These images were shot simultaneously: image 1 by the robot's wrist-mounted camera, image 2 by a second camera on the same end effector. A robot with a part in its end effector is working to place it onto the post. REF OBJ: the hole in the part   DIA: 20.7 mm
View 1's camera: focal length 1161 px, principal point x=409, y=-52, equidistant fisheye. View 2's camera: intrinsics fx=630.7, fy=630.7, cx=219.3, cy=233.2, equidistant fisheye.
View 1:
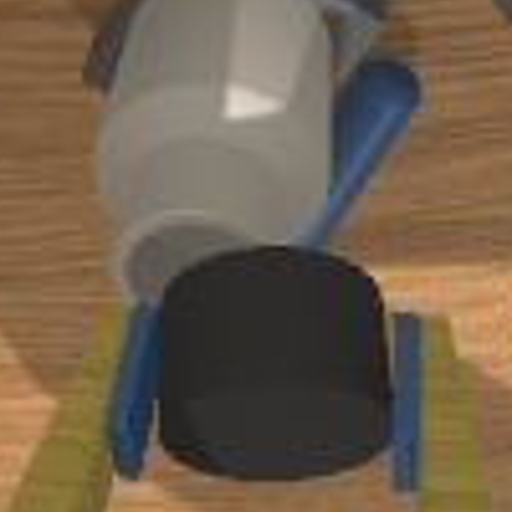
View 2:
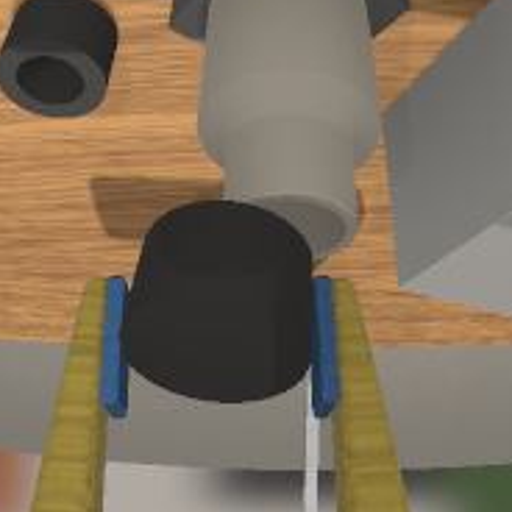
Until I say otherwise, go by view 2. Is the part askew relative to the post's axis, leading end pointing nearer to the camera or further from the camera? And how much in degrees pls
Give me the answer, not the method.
Further, 14°
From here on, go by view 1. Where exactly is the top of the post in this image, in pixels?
x=196, y=278
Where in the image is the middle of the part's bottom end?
x=271, y=306
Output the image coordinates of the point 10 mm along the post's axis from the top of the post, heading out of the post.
x=188, y=343
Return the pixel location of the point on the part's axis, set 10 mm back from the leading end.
x=275, y=387
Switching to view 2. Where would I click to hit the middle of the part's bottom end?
x=227, y=261
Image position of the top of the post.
x=289, y=231
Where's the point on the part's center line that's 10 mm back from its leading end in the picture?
x=218, y=319
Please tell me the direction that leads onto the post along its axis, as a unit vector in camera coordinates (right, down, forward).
[0.06, -0.86, 0.50]
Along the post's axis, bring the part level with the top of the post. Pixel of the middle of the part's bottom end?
x=229, y=230
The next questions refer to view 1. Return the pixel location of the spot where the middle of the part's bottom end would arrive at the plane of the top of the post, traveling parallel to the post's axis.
x=273, y=274
